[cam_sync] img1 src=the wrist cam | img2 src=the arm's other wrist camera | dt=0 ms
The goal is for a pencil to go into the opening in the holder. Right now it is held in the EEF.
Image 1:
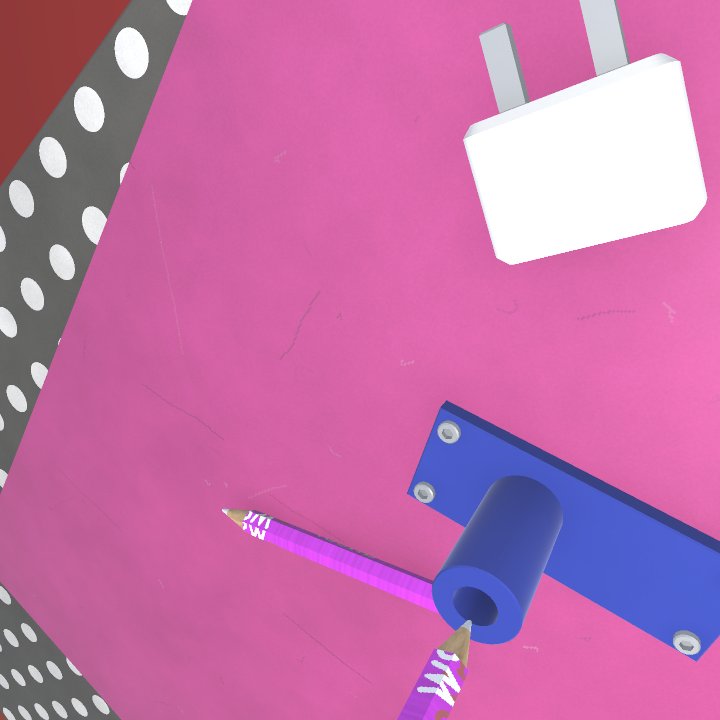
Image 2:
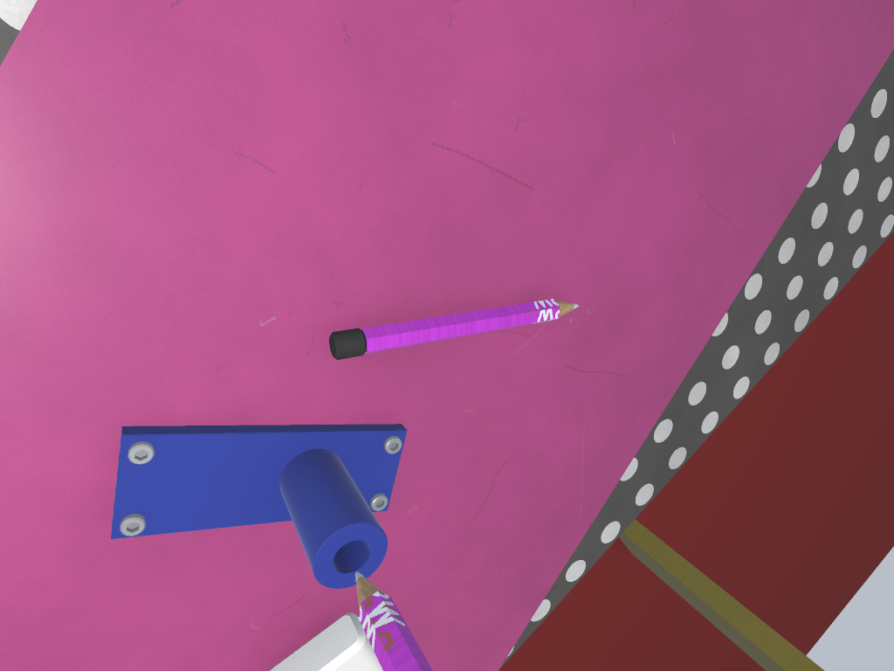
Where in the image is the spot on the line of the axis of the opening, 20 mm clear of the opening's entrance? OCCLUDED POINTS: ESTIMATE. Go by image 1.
(444, 667)
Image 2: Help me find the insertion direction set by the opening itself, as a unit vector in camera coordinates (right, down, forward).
[-0.48, -0.33, 0.81]
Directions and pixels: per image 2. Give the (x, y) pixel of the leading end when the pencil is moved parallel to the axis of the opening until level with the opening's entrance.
(350, 559)
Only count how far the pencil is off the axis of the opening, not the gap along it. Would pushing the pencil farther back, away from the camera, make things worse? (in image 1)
No
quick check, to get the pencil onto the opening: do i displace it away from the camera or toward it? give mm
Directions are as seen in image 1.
away from the camera, 0.9 mm
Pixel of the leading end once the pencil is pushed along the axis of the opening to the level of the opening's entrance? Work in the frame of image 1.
(477, 605)
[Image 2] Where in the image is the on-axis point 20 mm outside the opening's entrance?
(377, 607)
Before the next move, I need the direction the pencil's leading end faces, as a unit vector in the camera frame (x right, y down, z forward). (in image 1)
[0.48, -0.40, 0.78]
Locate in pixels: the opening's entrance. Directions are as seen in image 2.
(352, 556)
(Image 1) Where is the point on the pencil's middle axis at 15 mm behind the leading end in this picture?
(445, 670)
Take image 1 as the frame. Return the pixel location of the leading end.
(469, 621)
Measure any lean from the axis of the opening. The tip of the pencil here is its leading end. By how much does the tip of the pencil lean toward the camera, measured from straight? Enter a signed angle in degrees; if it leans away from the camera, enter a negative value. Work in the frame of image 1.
2.4°
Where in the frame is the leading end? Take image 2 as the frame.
(356, 573)
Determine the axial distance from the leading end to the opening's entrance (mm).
5.8 mm
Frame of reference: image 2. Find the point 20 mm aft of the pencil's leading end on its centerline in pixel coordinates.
(383, 624)
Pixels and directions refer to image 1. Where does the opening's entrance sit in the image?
(475, 606)
